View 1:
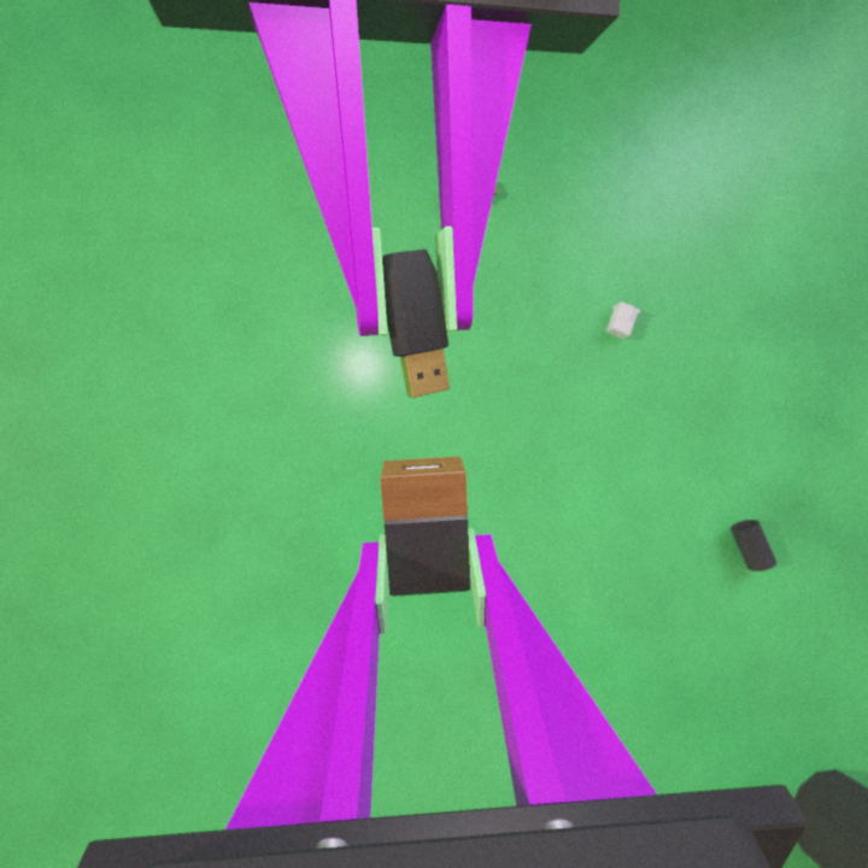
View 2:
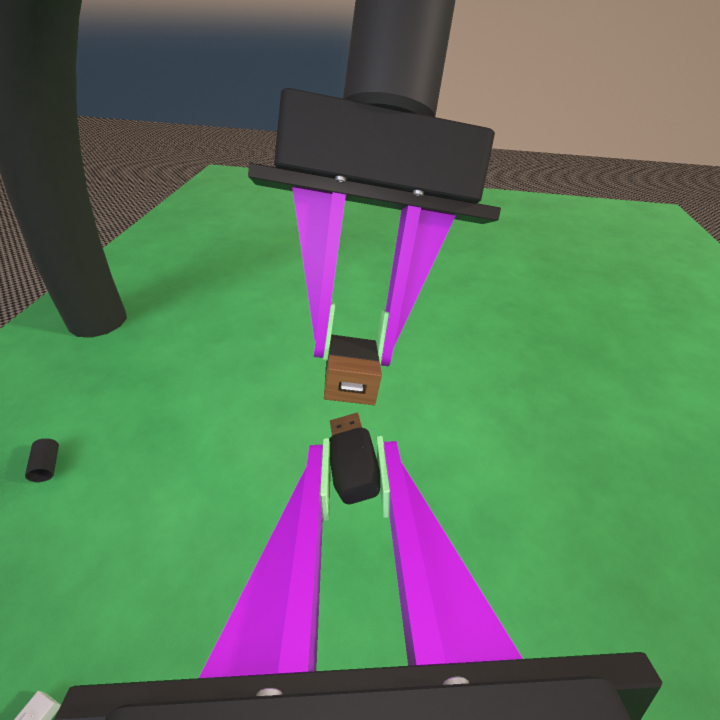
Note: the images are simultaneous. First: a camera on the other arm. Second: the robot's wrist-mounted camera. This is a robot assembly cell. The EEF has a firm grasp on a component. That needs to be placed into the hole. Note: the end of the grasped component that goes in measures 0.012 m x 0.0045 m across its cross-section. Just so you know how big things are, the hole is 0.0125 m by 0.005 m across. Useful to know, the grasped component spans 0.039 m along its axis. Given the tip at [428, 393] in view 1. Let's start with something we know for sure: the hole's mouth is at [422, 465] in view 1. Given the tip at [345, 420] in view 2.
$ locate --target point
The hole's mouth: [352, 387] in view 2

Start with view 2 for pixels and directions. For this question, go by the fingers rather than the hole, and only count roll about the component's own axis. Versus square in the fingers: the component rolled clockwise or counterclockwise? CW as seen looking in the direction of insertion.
Counterclockwise

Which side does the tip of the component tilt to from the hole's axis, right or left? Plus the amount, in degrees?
6.7° left

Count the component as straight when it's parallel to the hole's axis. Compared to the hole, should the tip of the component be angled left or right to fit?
Right.

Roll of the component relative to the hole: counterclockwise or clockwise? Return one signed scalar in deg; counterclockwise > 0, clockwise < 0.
+22.9

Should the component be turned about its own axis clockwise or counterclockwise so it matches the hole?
Clockwise

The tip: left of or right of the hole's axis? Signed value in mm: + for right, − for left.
-3.6
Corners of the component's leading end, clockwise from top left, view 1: [407, 397], [443, 388], [450, 389], [413, 398]
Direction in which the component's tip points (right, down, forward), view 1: [0.17, 0.96, 0.22]
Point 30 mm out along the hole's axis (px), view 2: [354, 429]
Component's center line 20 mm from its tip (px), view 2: [352, 453]
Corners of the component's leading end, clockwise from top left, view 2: [329, 420], [358, 411], [360, 420], [332, 428]
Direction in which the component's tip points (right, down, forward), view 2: [-0.16, -0.48, 0.86]
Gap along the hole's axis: 20.8 mm
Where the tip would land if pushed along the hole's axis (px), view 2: [344, 392]
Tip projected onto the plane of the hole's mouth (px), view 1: [432, 462]

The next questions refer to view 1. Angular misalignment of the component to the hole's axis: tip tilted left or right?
Right

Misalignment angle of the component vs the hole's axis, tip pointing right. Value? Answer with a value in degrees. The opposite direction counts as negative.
+6.8
